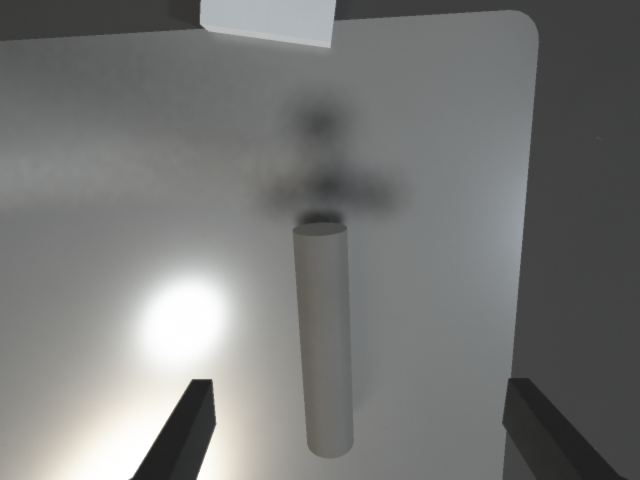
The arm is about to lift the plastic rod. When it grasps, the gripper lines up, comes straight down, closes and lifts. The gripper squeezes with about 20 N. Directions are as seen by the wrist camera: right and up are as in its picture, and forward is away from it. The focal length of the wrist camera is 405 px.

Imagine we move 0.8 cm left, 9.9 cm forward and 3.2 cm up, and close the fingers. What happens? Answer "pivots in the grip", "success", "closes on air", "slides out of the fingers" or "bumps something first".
slides out of the fingers

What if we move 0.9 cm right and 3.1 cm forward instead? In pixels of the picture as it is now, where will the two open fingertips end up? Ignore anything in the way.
(264, 365) and (489, 364)

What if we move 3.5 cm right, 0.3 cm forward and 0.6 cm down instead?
(347, 420) and (629, 419)
